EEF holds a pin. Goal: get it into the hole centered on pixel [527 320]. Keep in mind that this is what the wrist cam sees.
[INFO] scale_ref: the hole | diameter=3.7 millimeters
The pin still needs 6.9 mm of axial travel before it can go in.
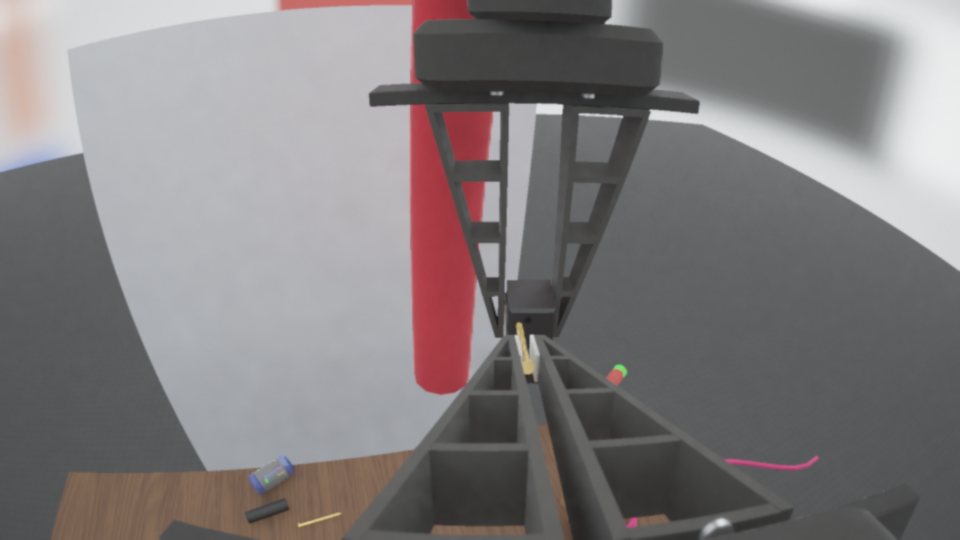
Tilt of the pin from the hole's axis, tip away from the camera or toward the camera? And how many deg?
away, 18.5°
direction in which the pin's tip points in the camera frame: [0.01, -0.23, 0.97]
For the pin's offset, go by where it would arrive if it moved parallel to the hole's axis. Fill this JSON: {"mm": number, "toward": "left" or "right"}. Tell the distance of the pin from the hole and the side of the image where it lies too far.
{"mm": 4.3, "toward": "left"}
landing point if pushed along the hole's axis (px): [517, 313]
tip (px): [518, 322]
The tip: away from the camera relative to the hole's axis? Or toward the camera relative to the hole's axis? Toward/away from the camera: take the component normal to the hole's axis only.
toward
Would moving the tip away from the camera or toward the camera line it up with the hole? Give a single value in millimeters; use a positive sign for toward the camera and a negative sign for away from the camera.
-4.7
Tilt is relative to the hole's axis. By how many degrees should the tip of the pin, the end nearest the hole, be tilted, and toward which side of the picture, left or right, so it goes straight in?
2.5° to the right
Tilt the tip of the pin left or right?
Right
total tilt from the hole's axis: 18.7°
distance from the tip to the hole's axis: 6.4 mm
